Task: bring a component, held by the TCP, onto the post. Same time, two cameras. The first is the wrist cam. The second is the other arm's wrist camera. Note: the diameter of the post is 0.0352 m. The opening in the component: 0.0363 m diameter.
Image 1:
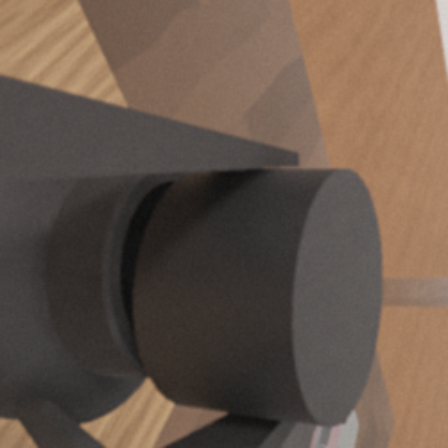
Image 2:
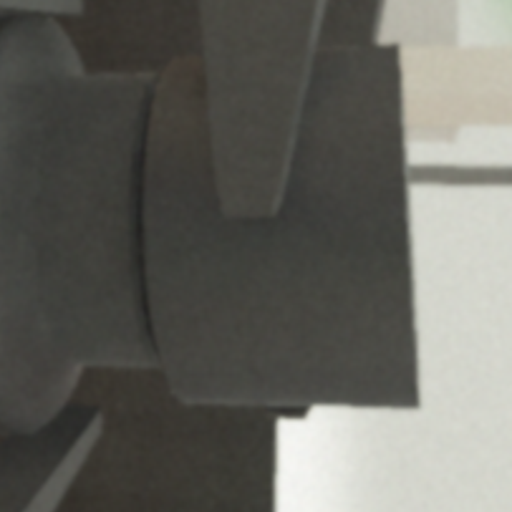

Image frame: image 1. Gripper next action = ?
Swing the component's back end 2° up in the image, pivoting on its leading end. Move the component 0.27 cm up in the image and 0.41 cm toward the camera. Then slide it straight on.
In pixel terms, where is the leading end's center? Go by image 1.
[204, 285]
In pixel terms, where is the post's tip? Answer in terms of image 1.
[176, 268]
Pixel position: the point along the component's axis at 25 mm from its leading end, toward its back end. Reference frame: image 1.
[345, 295]
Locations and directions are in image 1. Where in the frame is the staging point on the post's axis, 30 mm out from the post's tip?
[348, 270]
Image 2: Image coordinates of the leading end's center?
[186, 226]
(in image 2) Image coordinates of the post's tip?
[169, 218]
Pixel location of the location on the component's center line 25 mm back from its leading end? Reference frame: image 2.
[410, 222]
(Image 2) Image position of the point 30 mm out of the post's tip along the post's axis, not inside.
[428, 219]
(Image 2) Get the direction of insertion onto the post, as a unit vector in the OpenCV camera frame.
[-0.97, 0.03, 0.25]
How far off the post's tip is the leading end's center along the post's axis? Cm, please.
0.30 cm
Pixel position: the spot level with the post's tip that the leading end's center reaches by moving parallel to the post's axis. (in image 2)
[161, 226]
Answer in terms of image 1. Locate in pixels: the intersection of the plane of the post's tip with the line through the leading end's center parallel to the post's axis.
[189, 285]
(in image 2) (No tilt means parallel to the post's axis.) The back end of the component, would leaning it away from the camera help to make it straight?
Yes
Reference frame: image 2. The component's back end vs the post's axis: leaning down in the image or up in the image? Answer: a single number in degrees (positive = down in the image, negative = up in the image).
-1
